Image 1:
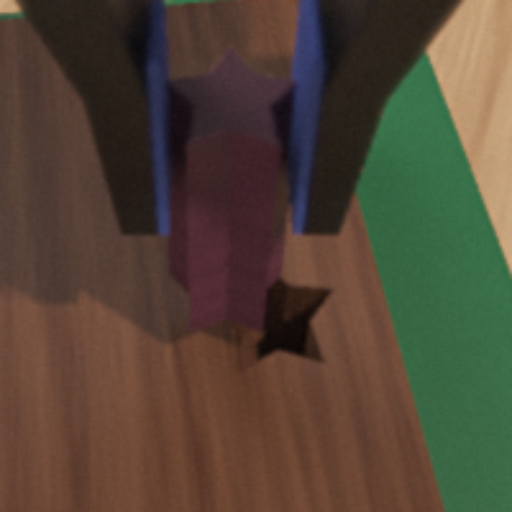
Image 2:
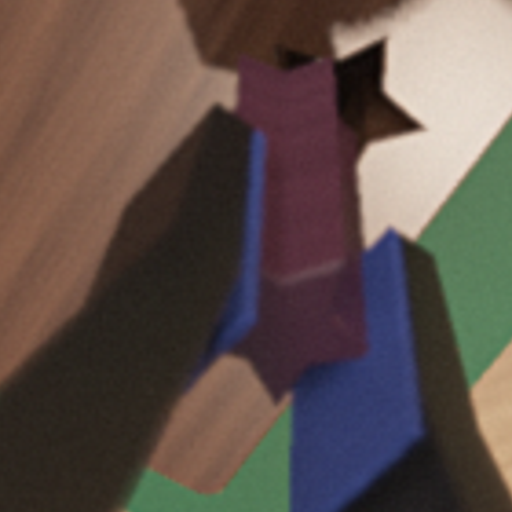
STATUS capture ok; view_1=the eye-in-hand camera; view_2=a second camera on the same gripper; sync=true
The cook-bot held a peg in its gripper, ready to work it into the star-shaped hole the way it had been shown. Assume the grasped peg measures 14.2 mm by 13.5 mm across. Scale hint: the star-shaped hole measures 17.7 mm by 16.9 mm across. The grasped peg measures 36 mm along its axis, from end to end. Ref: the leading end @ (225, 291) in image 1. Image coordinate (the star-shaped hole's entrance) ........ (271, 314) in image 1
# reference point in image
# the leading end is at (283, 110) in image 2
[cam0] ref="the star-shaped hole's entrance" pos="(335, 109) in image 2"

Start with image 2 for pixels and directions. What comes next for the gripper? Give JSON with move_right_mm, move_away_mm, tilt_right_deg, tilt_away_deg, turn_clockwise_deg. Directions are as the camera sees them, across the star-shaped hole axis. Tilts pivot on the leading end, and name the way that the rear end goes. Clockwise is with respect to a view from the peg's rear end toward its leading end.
{"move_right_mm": 5.1, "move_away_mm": 3.3, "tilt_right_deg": 0, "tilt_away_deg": 0, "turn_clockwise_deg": -7}
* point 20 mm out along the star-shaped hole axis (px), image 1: (280, 225)
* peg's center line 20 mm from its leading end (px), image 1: (228, 194)
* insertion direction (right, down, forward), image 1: [0.02, 0.63, 0.77]
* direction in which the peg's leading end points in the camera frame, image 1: [0.02, 0.64, 0.77]
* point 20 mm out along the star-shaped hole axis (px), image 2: (340, 211)
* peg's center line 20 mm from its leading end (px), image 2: (281, 217)
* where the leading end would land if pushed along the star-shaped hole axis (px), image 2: (284, 80)
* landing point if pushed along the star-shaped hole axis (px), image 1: (224, 318)
